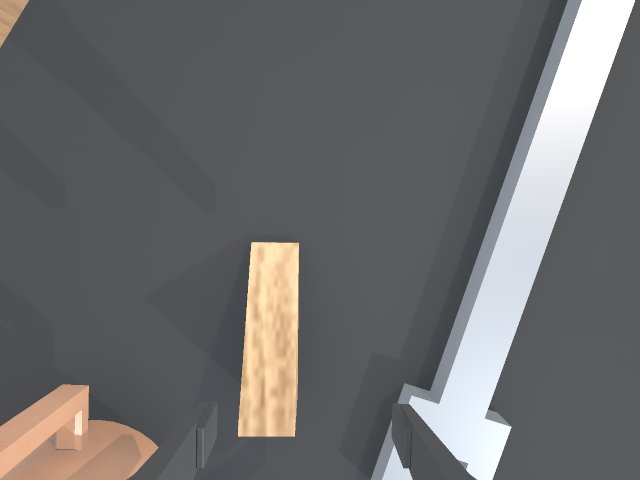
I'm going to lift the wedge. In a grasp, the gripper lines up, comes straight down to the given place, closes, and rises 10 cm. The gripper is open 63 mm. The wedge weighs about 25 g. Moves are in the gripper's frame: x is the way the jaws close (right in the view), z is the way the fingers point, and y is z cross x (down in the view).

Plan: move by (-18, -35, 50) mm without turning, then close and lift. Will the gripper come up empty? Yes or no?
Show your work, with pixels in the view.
Open fingertips: (205, 294) and (335, 296)
Their height above the table: 12 mm
Way in: clear.
The fingers overlap it by 6 mm from their tips.
Width at the pads: 23 mm
Once gripped, the pads press on it head-on.
Weight: about 25 g
Center of mass: (272, 349), 25 mm horizontally from the middle of where it's gripped
The pads can hold that.
Answer: No
